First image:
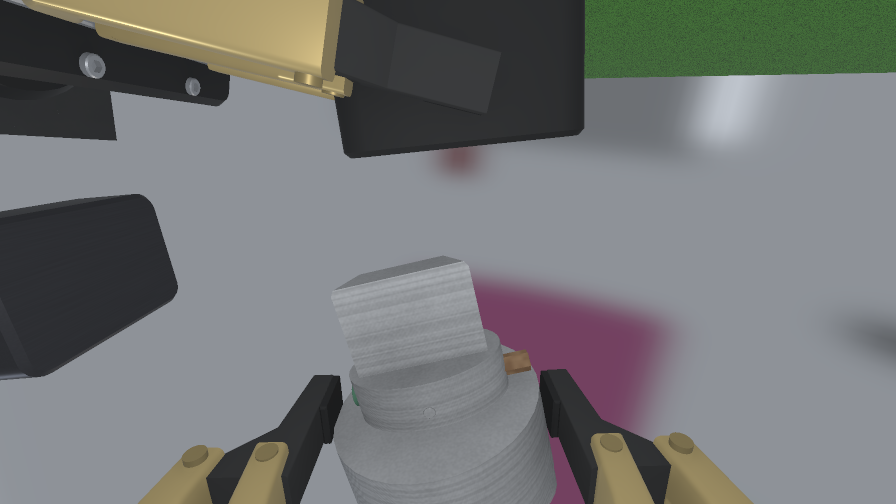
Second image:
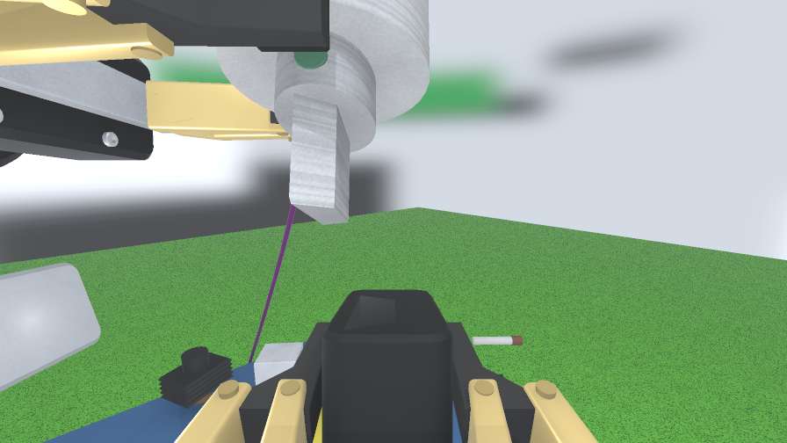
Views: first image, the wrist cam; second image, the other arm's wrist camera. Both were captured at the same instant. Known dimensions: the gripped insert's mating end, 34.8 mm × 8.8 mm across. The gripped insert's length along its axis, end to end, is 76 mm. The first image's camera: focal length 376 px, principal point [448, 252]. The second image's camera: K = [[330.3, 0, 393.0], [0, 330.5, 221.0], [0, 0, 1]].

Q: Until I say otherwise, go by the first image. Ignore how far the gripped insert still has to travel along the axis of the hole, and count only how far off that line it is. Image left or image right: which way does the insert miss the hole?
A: Image left
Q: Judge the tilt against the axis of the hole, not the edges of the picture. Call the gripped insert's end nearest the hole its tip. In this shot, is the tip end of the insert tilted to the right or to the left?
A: It's tilted to the left.
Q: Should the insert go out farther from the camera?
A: Yes
